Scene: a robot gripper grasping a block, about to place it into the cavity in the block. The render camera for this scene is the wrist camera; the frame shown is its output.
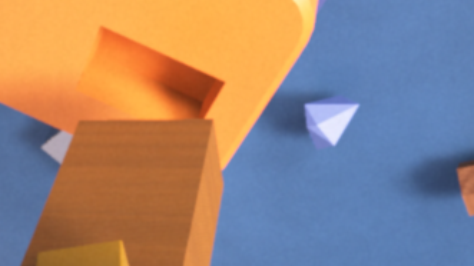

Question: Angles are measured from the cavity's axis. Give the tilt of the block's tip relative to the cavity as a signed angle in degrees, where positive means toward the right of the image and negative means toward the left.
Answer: -3°
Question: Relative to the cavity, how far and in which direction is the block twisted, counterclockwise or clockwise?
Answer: It's twisted 30° counterclockwise.
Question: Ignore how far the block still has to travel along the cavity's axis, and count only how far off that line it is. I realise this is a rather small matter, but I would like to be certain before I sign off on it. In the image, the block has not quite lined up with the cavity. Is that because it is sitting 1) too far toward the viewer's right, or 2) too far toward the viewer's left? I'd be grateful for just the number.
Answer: 1
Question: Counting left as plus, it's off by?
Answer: -6.1 mm
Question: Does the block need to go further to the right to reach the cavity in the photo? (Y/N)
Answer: N
